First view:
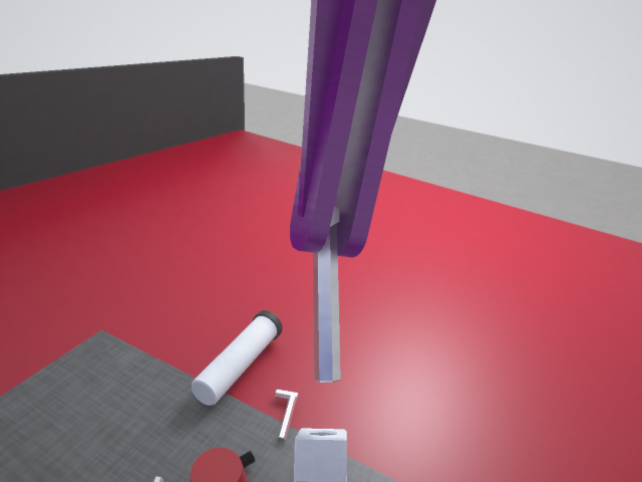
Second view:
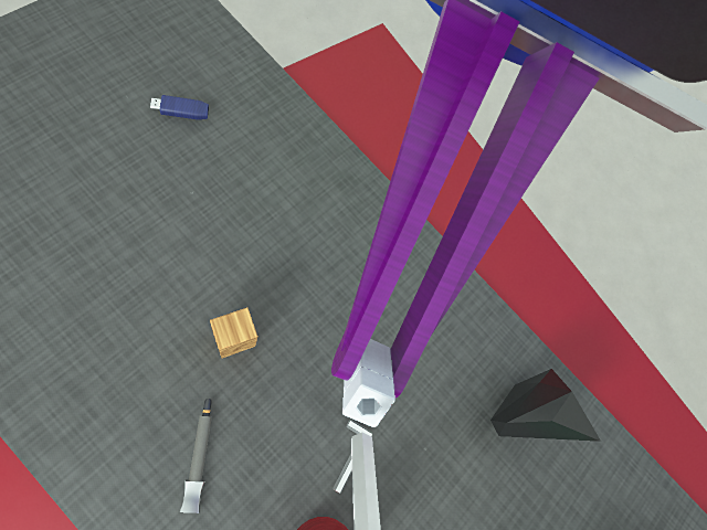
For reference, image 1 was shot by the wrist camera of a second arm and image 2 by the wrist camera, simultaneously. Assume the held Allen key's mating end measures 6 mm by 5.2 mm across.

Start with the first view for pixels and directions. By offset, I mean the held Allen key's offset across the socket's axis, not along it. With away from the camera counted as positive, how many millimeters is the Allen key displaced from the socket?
2 mm

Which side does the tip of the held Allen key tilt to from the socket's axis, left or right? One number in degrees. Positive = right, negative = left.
2

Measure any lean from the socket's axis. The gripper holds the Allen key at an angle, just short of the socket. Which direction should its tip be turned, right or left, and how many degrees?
Left, 2 degrees

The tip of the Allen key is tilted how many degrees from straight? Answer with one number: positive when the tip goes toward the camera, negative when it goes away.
-3°

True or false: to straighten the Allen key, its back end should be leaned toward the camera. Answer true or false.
false
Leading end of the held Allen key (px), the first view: (327, 381)
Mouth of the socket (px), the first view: (321, 432)
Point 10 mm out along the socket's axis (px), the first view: (322, 384)
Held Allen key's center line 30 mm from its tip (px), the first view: (325, 252)
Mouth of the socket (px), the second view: (368, 407)
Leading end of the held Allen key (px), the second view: (361, 440)
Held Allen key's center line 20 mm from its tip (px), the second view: (365, 506)
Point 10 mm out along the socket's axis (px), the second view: (369, 434)
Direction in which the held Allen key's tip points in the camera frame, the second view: [-0.03, -0.39, 0.92]
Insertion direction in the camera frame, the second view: [0.02, -0.42, 0.91]
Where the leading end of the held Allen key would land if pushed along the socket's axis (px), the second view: (361, 411)
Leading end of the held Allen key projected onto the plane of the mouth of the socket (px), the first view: (326, 431)
